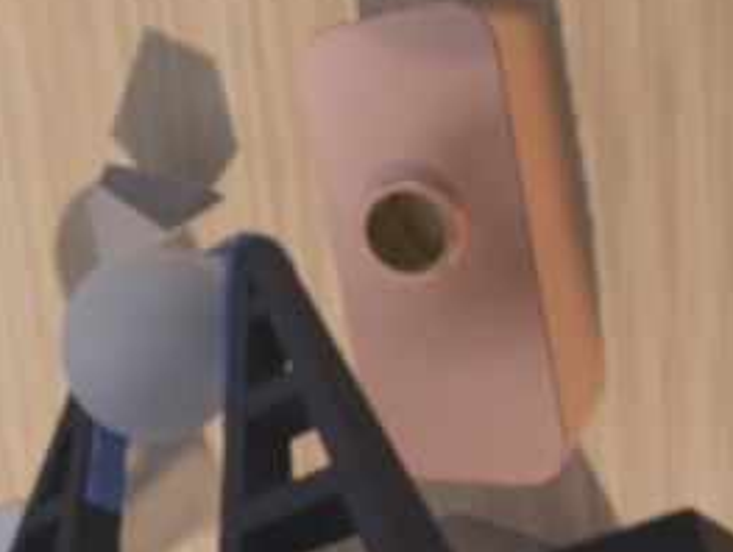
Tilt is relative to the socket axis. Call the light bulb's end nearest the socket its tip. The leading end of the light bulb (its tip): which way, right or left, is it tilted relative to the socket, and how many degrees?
Left, 2.8°

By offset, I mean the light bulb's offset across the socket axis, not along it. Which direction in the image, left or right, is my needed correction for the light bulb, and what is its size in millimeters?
Right, 7.9 mm

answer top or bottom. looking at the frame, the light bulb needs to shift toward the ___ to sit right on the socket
bottom

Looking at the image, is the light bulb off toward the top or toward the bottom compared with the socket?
It's off toward the top of the image.

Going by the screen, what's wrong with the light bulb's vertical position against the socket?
It's high
